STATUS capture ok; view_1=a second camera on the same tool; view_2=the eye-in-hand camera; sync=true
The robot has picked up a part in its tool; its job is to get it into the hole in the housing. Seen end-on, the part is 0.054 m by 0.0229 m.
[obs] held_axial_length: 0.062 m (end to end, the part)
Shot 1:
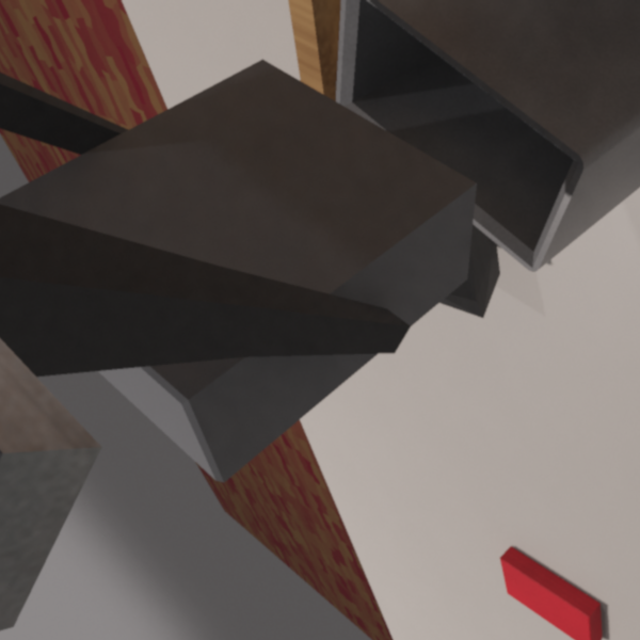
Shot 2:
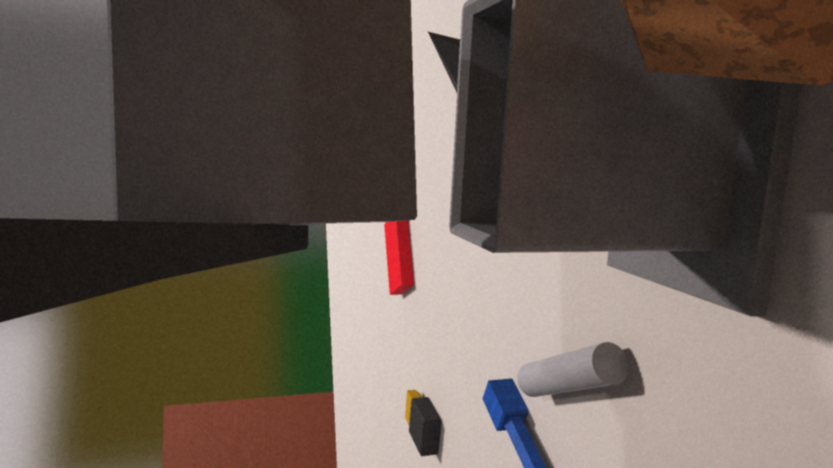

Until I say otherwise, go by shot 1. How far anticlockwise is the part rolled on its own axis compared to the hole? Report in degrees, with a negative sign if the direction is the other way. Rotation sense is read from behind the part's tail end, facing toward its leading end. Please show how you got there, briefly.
Across its leading end, its midline runs from (277, 111) to (471, 230)
Matched to the hole, that would run from (275, 93) to (468, 247)
So it's rolled about 10° anticlockwise
Answer: 10

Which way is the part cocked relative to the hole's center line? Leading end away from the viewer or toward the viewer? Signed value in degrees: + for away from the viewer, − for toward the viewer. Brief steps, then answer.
Leading end at (367, 167)
30 mm back along its center line: (249, 246)
If it were straight, that would be at (245, 241)
The difference has a component of 0.7 px toward the viewer
At about 2.13 px/mm, that's 0.7 / 2.13 = 0.3 mm
Its tail end leans asin(0.3 / 30) = 1° that way, so its leading end points away from the viewer
Answer: 1

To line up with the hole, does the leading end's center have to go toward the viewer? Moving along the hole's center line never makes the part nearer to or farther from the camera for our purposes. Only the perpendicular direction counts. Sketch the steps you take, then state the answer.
Shot 1: leading end at (367, 167), hole at (443, 131)
Shot 2: leading end at (401, 110), hole at (478, 120)
Let g be the gap along the axis, d the offset away from shot 1's camera, and s the offset downward in shot 1
s ≈ -1.8 mm
In shot 1 it looks 16.0 mm out along the axis: 0.78 g + 0.63 d = 16.0
In shot 2 it looks -1.2 mm across the axis (down is positive): -0.52 d + 0.85 s = -1.2
Solving: g = 21.0 mm, d = -0.6 mm
Answer: No

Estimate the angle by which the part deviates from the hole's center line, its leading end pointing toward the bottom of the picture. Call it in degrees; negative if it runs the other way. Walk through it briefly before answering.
Leading end at (367, 167)
30 mm back along its center line: (249, 246)
If it were straight, that would be at (245, 241)
The difference has a component of 5.8 px toward the bottom of the picture
At about 5.92 px/mm, that's 5.8 / 5.92 = 1.0 mm
Its tail end leans asin(1.0 / 30) = 2° that way, so its leading end points toward the top of the picture
Answer: -2
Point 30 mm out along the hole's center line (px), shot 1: (337, 197)
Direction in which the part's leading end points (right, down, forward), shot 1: [0.66, -0.61, 0.44]
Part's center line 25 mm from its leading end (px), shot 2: (297, 106)
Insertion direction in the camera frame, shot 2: [0.95, 0.00, 0.30]
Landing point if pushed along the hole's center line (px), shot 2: (481, 115)
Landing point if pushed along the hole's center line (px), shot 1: (440, 122)

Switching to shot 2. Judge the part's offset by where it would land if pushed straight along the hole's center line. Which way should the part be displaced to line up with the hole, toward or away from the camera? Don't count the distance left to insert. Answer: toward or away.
away

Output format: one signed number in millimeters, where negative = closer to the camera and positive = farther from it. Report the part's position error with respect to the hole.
-1.5
